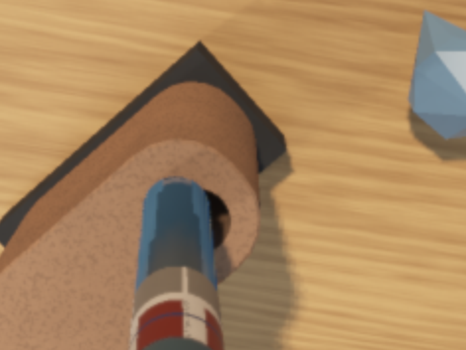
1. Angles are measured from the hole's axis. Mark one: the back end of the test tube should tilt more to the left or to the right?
left
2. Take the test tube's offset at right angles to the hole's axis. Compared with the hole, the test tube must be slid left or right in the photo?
Right
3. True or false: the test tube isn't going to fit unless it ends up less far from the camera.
False
